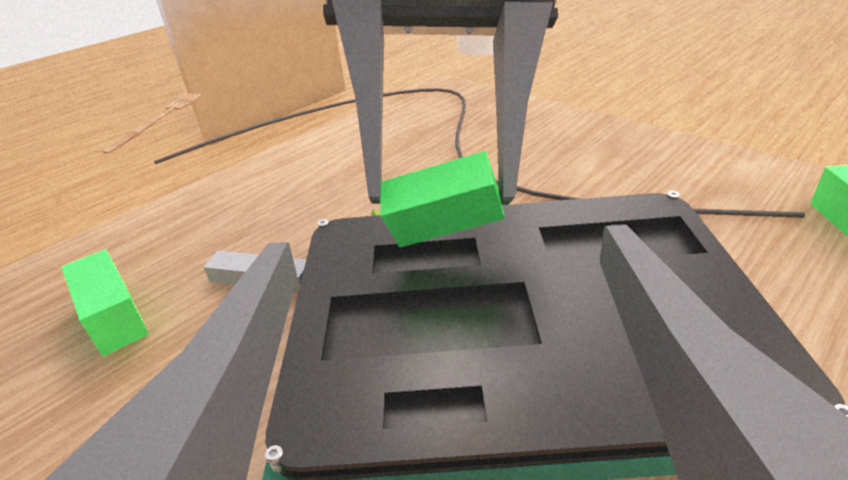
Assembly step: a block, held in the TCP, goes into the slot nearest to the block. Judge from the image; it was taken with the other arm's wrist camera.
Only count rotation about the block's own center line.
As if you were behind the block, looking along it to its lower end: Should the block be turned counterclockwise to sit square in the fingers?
No
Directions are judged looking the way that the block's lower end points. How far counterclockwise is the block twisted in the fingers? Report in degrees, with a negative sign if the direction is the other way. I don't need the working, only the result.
4
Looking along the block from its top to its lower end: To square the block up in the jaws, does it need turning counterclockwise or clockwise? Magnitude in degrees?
Clockwise, 4 deg
